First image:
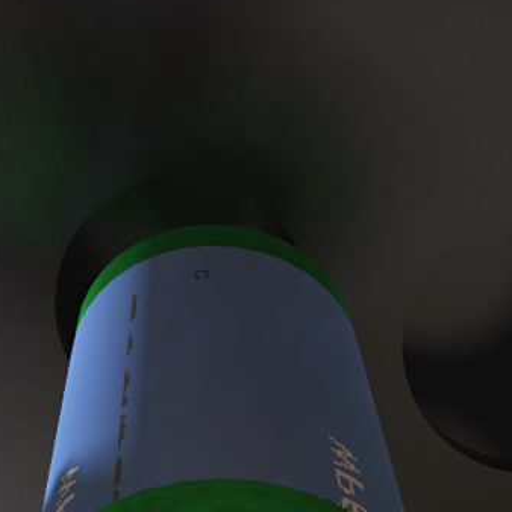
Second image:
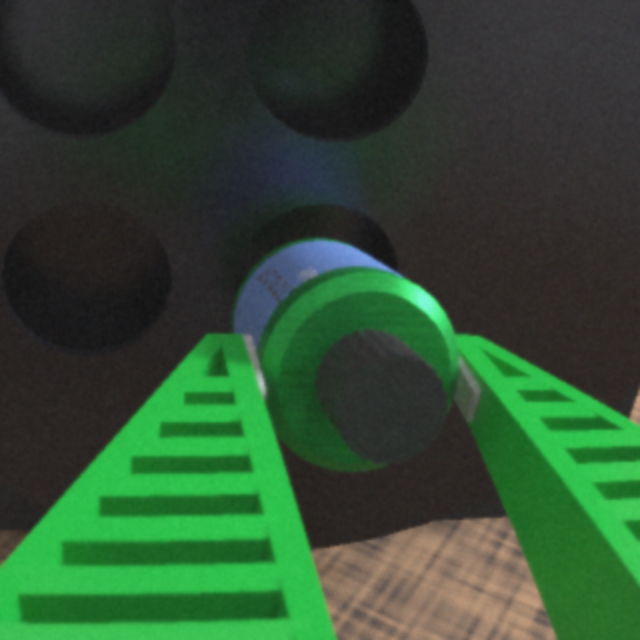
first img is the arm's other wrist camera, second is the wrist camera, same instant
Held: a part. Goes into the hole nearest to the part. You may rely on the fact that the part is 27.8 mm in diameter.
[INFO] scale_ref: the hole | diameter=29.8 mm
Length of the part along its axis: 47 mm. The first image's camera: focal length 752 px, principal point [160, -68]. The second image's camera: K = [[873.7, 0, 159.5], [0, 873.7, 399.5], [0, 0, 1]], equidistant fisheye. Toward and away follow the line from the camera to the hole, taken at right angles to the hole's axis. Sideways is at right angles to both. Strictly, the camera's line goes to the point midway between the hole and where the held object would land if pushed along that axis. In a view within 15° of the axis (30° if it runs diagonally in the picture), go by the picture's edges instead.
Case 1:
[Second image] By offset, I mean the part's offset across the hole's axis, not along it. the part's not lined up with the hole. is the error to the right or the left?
to the left
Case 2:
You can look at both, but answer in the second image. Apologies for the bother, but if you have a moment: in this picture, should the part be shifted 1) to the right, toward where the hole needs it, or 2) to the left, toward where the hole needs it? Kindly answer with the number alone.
1
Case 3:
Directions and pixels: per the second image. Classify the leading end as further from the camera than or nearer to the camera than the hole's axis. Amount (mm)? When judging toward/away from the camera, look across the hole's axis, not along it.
Further, 0.8 mm
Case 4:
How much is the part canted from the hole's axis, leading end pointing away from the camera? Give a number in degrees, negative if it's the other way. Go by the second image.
+13
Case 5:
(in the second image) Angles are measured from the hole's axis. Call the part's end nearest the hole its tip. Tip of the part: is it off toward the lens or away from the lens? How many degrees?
Away from the lens, 13°
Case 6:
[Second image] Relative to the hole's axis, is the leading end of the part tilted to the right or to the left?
Left
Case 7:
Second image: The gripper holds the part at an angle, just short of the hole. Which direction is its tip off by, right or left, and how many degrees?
Left, 7 degrees
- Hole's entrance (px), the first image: [182, 302]
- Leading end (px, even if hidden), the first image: [213, 328]
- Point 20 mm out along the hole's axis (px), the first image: [188, 412]
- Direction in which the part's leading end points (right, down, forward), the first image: [0.03, -0.25, 0.97]
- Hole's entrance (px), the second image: [317, 282]
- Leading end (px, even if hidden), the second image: [311, 318]
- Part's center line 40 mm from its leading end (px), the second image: [378, 393]
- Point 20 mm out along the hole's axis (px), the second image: [342, 338]
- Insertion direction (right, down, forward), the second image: [-0.04, -0.55, 0.83]
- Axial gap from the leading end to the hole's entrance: 9.3 mm
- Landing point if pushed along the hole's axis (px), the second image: [301, 293]
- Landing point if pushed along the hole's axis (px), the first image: [207, 286]
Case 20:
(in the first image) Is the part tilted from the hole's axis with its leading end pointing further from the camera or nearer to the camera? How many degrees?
Nearer, 14°
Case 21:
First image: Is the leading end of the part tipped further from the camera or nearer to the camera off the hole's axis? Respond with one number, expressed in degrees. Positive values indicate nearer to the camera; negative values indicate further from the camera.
+14
